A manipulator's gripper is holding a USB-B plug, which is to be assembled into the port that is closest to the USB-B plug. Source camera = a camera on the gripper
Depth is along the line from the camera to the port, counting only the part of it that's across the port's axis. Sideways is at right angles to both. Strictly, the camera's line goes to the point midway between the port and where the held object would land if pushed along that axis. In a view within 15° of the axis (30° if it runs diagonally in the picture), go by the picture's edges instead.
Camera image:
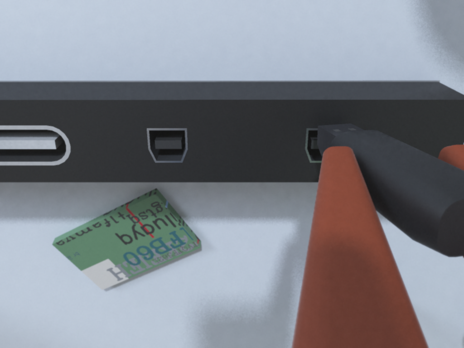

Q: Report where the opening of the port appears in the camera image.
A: (325, 145)
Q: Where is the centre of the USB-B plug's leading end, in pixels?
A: (333, 139)
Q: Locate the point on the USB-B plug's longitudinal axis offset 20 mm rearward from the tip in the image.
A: (375, 165)
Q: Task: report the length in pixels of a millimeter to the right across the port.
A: 4.2
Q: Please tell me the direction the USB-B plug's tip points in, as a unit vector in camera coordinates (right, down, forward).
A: [-0.19, -0.32, 0.93]
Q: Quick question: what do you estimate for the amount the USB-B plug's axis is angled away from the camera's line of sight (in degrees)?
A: 28
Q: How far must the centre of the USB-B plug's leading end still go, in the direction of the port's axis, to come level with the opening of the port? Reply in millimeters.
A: 3 mm
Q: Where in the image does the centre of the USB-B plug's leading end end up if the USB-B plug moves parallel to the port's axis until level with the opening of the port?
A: (330, 135)
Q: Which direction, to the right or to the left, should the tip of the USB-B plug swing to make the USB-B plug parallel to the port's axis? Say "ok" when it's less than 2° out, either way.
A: right
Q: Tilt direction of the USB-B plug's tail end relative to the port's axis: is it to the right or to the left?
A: right
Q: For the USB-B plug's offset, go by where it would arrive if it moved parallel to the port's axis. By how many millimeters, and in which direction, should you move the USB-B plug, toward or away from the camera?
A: 2 mm away from the camera
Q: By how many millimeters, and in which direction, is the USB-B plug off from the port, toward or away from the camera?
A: 2 mm toward the camera
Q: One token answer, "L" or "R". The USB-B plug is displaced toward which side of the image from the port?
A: R
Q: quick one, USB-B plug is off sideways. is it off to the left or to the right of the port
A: to the right
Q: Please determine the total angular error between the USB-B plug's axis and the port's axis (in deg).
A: 12
